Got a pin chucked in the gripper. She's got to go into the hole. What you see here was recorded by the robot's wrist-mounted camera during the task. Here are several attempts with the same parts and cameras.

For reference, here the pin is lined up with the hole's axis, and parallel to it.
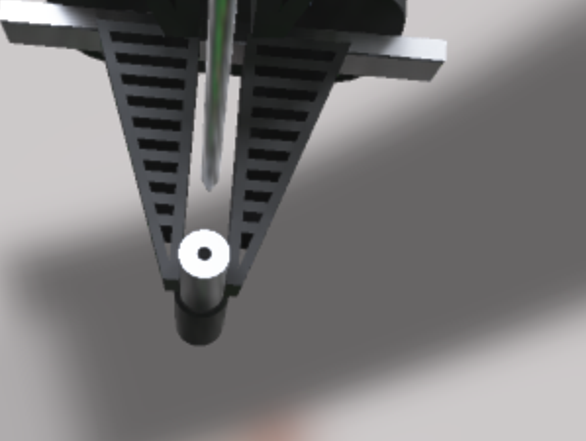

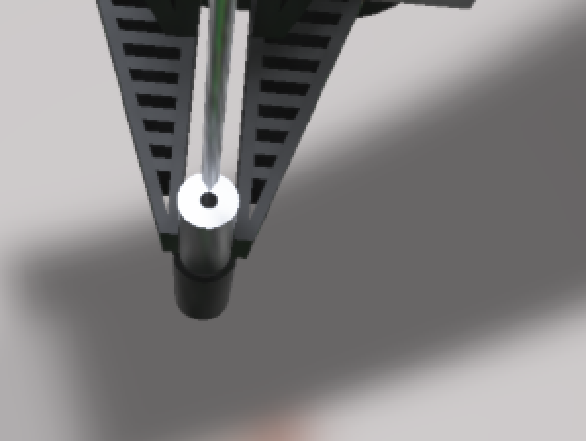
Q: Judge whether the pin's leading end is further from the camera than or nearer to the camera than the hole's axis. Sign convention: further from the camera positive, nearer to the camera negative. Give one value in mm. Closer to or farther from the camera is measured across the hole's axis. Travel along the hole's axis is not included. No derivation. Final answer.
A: 0
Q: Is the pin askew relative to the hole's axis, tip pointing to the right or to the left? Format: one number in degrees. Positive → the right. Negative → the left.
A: 0
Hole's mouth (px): [208, 200]
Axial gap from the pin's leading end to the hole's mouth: 3 mm

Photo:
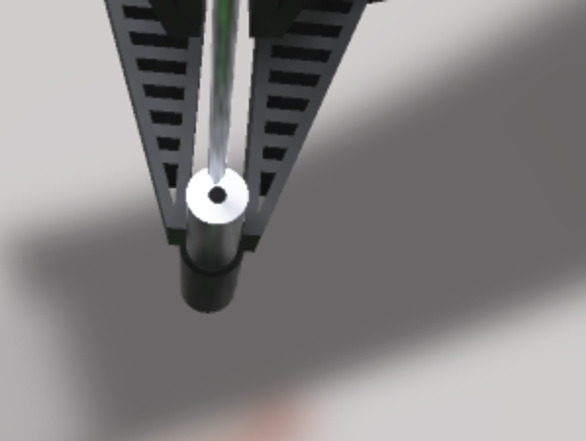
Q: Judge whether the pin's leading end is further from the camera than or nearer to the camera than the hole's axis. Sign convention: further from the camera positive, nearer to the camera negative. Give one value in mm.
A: 2
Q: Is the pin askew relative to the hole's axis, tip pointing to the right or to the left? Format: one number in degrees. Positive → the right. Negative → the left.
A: 1
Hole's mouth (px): [217, 194]
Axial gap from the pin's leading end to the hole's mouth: 1 mm

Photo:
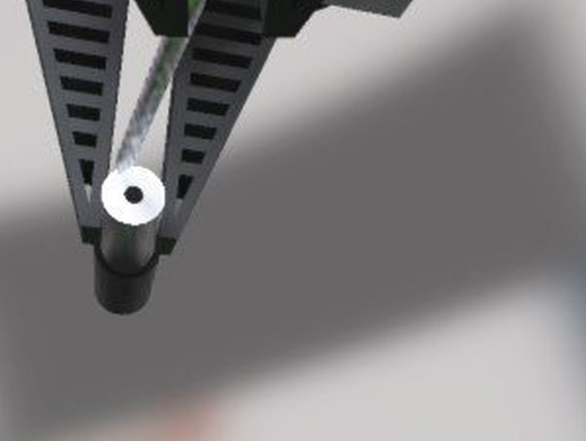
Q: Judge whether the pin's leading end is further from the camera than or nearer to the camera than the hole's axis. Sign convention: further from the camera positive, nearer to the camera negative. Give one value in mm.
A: 4
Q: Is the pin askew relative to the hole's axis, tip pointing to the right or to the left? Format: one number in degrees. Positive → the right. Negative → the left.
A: -9
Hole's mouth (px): [133, 194]
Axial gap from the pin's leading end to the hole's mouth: 0 mm

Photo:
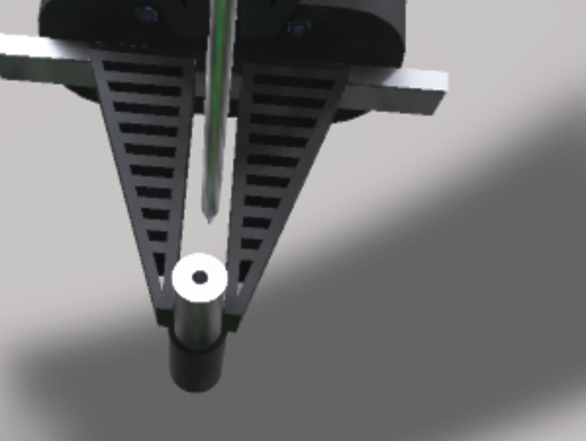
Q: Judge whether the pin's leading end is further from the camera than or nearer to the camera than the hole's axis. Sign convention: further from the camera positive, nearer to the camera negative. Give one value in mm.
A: 0
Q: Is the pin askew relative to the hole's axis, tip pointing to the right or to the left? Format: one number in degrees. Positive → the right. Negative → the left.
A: 0
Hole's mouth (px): [200, 277]
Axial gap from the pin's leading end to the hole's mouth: 19 mm

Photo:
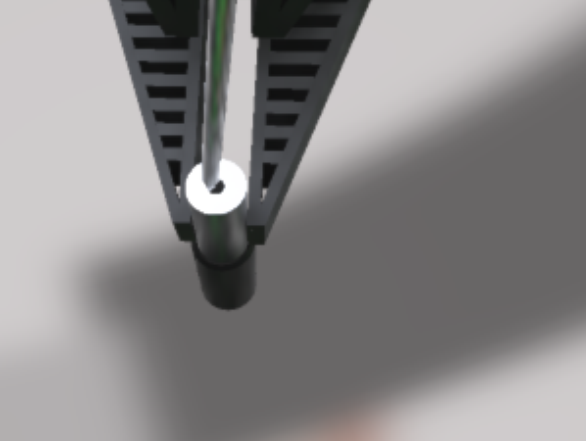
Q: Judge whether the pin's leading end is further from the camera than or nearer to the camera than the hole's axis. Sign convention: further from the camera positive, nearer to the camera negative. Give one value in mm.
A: -2
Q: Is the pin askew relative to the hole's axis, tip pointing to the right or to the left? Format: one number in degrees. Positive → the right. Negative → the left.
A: -6
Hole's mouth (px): [215, 186]
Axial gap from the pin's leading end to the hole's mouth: 3 mm

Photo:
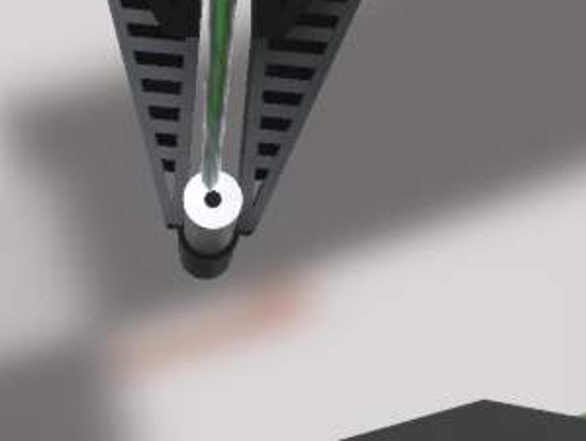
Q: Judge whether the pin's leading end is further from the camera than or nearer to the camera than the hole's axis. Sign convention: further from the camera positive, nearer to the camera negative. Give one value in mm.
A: -1
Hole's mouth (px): [212, 199]
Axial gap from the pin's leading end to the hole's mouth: 7 mm

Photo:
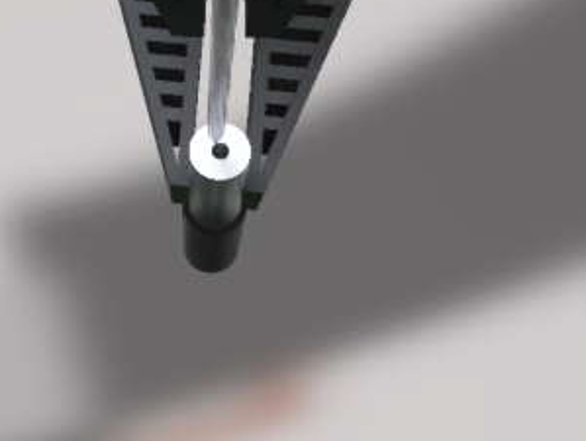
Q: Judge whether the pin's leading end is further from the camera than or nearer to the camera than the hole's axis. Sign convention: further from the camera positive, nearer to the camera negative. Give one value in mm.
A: 1
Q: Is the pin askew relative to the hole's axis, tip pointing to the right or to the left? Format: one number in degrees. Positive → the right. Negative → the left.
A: 0
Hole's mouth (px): [220, 151]
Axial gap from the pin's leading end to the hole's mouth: 1 mm
